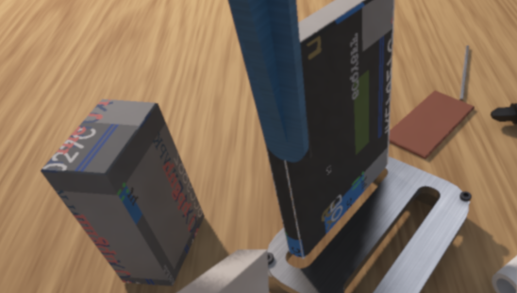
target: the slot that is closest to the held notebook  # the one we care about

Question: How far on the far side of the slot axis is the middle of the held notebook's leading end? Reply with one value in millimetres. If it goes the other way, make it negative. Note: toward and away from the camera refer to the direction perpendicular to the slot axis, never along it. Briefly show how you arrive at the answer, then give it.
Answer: Leading end at [342, 204], slot at [341, 210]
Gap along the axis ≈ 3.2 mm
Pushed straight in, it lands at [342, 208]
Its miss has a component of 1.7 px further from the camera
Scale that way ≈ 1.6 px/mm
Offset = 1.7 / 1.6 = 1.1 mm
=> 1.1
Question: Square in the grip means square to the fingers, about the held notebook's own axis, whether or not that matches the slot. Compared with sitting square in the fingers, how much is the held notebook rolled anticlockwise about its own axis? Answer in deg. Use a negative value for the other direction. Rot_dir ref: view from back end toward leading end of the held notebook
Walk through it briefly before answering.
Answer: Across its leading end, its midline runs from [335, 200] to [349, 207]
Square in the fingers, that would run from [334, 202] to [350, 206]
So it's rolled about 12° clockwise
=> -12
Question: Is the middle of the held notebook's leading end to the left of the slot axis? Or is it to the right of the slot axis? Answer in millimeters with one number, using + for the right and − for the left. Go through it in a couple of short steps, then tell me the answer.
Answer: Leading end at [342, 204], slot at [341, 210]
Gap along the axis ≈ 3.2 mm
Pushed straight in, it lands at [342, 208]
Its miss has a component of 1.6 px to the right
Scale that way ≈ 2.15 px/mm
Offset = 1.6 / 2.15 = 0.7 mm
=> 0.7
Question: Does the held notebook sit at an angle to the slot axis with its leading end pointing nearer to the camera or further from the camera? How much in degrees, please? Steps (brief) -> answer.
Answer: Leading end at [342, 204]
50 mm back along its center line: [336, 116]
If it were straight, that would be at [336, 116]
The difference has a component of 0.0 px further from the camera
At about 1.6 px/mm, that's 0.0 / 1.6 = 0.0 mm
Its back end leans asin(0.0 / 50) = 0° that way
=> 0°
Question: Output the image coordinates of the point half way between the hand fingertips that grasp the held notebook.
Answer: [336, 92]
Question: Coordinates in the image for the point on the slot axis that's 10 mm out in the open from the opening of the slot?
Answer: [340, 195]
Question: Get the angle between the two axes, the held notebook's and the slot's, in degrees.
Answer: 0
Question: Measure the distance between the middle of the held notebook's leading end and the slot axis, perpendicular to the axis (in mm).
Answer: 1.3
